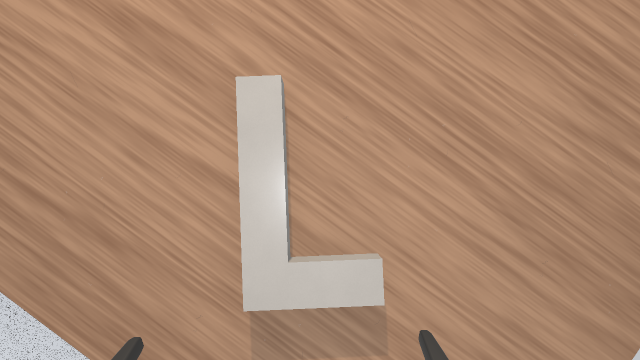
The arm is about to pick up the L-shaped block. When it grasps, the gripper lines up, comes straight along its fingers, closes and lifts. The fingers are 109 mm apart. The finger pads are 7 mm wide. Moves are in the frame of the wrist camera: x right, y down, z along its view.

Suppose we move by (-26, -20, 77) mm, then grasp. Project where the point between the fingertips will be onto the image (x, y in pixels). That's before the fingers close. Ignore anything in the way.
(256, 246)

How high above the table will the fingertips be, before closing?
-1 mm

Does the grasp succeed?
No

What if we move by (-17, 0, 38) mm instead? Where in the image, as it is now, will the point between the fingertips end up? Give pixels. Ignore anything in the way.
(258, 300)

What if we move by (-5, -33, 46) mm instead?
(283, 234)
